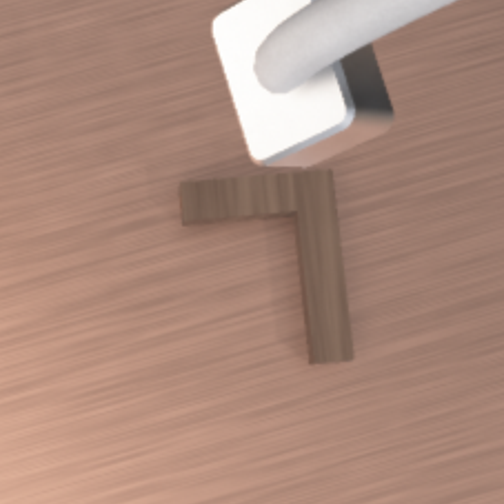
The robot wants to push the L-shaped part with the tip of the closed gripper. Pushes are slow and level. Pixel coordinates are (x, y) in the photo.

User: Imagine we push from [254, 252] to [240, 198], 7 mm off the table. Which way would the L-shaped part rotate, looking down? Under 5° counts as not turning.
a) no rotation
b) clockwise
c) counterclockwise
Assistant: b
